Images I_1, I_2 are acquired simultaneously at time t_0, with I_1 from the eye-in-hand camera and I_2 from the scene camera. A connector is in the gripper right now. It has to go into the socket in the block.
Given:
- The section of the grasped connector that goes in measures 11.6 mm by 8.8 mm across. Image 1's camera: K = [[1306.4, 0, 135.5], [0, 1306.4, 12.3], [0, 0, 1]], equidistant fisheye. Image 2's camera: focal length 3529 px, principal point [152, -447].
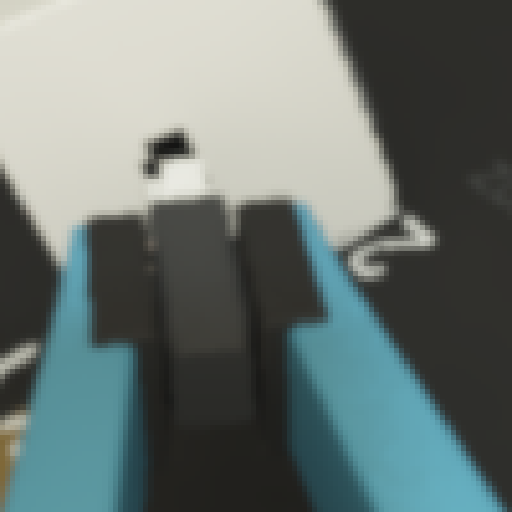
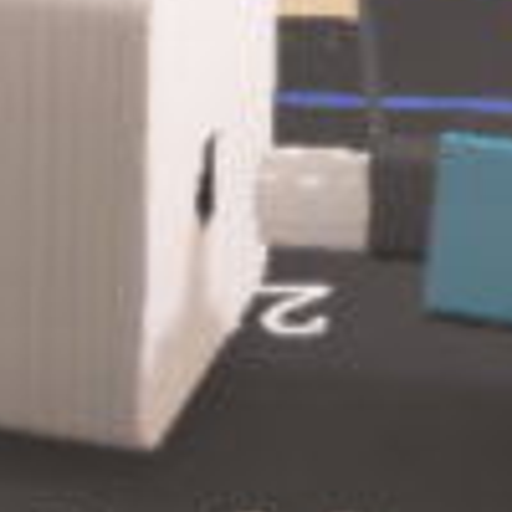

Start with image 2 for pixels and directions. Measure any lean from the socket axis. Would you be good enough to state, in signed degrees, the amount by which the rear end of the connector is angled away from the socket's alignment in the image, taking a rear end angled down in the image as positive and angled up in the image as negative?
-5°
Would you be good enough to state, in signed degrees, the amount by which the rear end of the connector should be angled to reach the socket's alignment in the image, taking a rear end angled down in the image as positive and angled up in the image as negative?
+5°
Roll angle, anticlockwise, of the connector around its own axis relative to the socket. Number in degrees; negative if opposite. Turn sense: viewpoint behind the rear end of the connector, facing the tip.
-19
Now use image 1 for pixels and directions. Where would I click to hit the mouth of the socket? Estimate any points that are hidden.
[176, 163]
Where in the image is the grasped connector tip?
[182, 190]
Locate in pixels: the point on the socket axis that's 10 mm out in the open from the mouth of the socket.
[182, 194]
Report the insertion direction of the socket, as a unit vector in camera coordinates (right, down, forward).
[-0.06, -0.41, 0.91]
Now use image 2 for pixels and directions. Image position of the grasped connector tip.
[262, 194]
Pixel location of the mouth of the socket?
[208, 180]
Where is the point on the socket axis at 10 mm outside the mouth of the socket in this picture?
[282, 191]
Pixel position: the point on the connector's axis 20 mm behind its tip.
[414, 203]
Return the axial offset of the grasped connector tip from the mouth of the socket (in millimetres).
7 mm
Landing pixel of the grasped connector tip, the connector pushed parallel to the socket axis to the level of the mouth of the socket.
[207, 186]
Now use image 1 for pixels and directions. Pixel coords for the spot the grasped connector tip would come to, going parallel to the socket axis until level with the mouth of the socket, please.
[178, 167]
